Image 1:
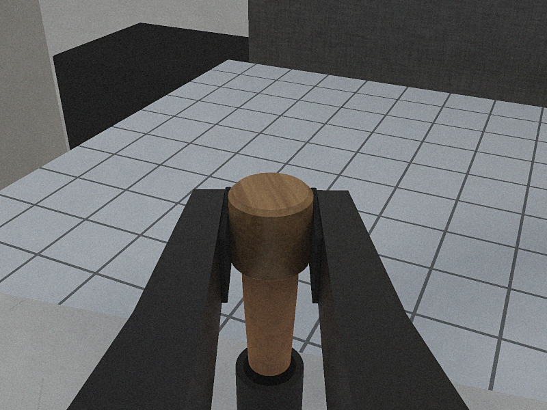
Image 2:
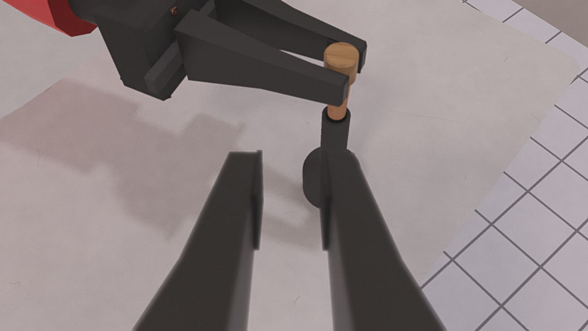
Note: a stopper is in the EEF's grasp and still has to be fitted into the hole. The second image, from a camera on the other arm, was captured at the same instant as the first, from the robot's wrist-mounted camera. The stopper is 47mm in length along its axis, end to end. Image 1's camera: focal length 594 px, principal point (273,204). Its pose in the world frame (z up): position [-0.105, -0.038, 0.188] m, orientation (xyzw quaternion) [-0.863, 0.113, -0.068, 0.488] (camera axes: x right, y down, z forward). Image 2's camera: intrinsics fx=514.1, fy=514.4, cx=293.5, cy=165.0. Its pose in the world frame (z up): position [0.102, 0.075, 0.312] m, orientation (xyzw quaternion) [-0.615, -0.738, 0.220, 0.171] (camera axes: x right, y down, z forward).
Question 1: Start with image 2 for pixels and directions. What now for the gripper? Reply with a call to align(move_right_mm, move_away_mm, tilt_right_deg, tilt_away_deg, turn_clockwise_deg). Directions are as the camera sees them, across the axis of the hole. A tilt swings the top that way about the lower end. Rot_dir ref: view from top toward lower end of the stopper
align(-0.1, 0.0, 0, 0, 0)
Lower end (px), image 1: (269,360)
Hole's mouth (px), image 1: (269,365)
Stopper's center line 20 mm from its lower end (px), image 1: (270,294)
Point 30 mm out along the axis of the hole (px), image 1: (270,265)
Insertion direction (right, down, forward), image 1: [-0.01, 0.86, 0.51]
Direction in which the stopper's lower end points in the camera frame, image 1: [-0.01, 0.86, 0.51]
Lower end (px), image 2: (336,112)
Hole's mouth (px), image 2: (336,114)
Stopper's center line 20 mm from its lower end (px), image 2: (338,89)
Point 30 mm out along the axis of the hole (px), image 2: (339,78)
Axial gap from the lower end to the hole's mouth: 2 mm
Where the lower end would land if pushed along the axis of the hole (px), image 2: (336,114)
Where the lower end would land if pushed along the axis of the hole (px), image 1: (269,365)
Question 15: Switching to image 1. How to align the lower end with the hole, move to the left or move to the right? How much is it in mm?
0 mm
